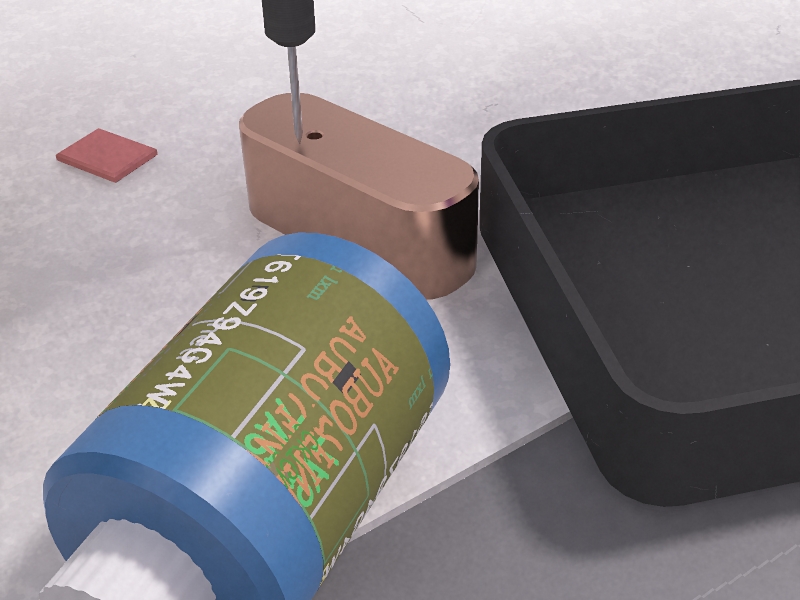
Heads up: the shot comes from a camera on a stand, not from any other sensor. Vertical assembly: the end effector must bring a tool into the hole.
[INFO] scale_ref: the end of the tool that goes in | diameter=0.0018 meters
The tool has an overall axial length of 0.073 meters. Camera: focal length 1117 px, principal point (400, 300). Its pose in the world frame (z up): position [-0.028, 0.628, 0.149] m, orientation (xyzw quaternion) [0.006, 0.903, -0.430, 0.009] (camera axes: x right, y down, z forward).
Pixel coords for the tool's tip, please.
(299, 143)
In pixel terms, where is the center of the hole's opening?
(314, 134)
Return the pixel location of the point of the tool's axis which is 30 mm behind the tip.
(288, 12)
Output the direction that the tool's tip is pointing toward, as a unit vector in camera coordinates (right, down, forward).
[0.02, 0.78, 0.62]
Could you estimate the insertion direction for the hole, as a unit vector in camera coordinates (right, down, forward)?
[0.02, 0.78, 0.63]
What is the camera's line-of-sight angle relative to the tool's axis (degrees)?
60°
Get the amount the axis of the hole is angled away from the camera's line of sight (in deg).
60°
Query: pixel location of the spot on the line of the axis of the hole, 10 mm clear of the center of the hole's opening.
(311, 93)
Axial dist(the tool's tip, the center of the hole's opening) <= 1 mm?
Yes
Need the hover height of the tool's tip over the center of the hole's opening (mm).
0.2 mm
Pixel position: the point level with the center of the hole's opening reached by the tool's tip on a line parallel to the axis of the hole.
(299, 144)
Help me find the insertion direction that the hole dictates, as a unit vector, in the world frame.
[0.00, 0.00, -1.00]
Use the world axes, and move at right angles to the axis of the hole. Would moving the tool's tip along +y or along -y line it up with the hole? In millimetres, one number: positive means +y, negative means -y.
-3.9
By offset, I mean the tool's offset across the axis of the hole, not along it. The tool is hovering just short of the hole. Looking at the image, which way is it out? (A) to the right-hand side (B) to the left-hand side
B
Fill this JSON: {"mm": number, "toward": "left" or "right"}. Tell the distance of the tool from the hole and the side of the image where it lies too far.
{"mm": 3.4, "toward": "left"}
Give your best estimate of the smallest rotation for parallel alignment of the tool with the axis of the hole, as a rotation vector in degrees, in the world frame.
[-1, 0, 0]
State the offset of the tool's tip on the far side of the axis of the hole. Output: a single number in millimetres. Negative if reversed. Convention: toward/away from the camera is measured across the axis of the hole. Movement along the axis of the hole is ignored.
-3.6
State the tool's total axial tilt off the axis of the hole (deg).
1°
